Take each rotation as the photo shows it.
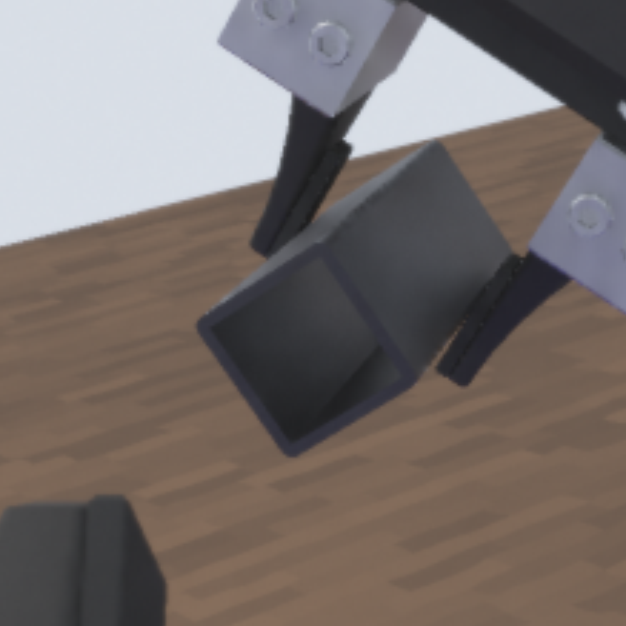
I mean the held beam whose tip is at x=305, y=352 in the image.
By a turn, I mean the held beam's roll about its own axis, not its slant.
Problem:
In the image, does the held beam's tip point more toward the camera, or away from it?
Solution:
Toward

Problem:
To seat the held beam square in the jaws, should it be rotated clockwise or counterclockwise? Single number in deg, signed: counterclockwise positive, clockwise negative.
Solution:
24

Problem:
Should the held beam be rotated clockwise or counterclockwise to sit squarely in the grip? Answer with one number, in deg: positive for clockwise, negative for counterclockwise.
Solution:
-24
